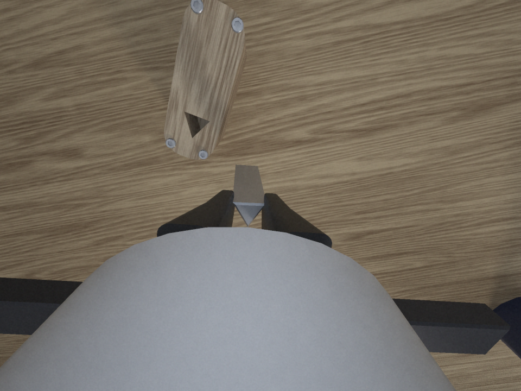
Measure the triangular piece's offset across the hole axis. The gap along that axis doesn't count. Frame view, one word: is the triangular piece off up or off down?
down
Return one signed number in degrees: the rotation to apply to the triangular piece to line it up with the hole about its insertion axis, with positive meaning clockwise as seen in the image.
16
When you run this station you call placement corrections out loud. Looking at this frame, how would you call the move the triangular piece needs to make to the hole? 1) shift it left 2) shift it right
1
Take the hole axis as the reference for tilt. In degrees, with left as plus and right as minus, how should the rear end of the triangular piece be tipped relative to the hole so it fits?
+2°
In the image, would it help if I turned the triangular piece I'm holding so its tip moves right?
Yes
